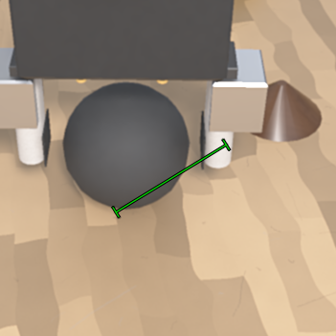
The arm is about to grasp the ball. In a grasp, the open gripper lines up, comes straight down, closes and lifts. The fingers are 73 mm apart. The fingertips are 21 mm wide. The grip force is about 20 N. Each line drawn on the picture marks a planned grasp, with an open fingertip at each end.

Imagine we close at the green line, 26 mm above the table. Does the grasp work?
No
